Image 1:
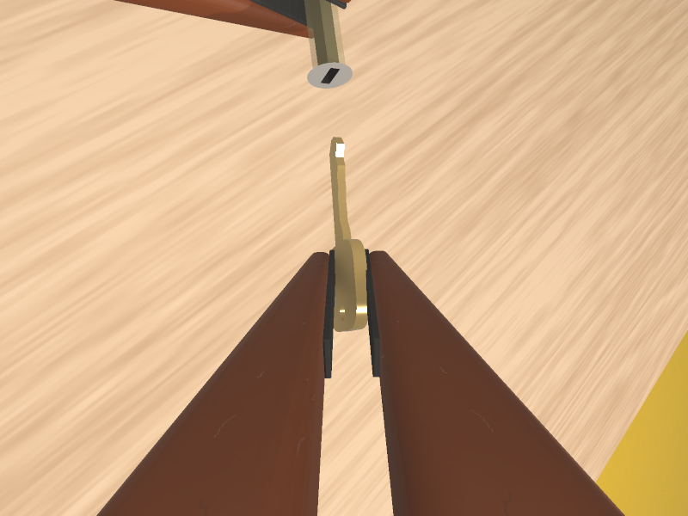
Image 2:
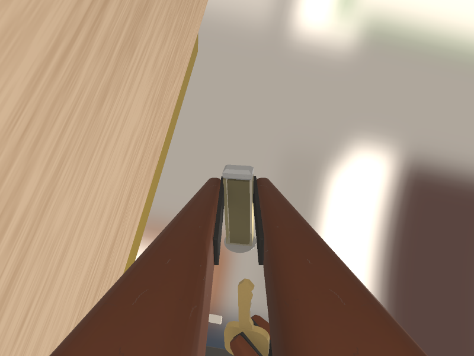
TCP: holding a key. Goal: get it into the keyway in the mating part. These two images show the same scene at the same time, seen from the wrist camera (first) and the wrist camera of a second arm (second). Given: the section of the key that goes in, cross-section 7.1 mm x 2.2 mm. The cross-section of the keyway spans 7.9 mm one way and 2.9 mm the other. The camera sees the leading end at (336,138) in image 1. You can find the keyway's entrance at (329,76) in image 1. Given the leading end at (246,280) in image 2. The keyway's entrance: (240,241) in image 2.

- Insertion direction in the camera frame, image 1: [-0.13, -0.98, 0.16]
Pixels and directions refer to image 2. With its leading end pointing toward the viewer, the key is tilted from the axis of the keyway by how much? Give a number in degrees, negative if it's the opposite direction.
-4
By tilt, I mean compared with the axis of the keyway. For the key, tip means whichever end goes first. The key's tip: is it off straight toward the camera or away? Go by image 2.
Away, by 4°.
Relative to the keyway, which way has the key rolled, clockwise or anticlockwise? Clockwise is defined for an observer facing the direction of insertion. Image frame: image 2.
Anticlockwise
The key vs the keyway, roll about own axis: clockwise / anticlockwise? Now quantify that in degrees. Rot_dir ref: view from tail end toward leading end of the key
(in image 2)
Anticlockwise, 7°
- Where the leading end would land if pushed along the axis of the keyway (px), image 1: (326,69)
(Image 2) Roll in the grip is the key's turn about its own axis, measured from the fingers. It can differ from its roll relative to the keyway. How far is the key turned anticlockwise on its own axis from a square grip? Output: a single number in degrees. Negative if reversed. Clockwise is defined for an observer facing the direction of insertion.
-19
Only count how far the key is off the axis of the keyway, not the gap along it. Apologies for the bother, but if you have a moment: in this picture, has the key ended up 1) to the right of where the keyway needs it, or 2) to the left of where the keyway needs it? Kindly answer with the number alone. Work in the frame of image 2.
1
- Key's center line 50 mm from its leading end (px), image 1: (349,323)
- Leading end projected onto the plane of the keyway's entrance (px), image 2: (245,245)
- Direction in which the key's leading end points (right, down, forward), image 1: [-0.07, -0.98, 0.19]
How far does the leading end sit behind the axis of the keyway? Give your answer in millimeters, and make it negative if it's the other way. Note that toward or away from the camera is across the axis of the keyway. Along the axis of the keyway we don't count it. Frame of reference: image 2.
-2.5
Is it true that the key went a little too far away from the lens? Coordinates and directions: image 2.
No
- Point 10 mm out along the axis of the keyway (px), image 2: (240,259)
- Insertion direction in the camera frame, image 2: [-0.02, -0.86, -0.52]
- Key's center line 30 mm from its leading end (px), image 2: (246,327)
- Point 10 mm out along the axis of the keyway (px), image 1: (334,108)
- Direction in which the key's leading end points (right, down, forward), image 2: [-0.01, -0.89, -0.46]
